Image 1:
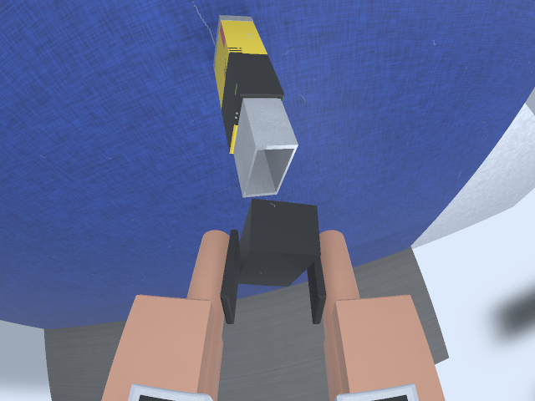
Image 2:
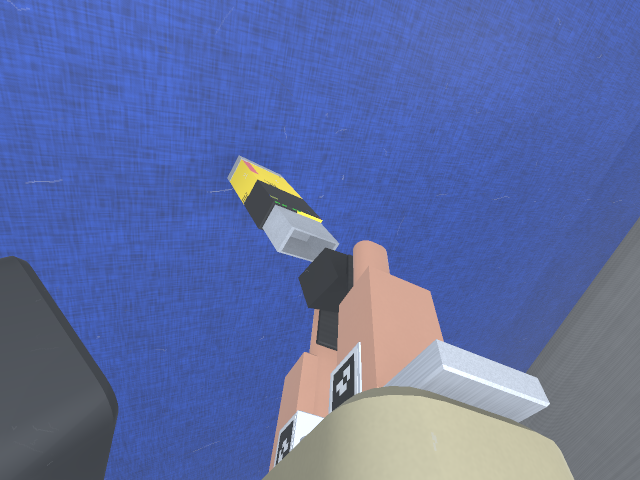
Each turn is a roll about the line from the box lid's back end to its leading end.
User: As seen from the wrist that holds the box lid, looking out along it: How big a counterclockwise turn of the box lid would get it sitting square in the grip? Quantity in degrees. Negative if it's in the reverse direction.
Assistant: +12
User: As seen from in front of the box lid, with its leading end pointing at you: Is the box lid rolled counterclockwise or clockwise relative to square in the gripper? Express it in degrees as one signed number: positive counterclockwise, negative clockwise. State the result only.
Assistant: +12
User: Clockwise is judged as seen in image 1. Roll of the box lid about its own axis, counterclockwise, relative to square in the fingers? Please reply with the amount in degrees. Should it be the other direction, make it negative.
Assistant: -12
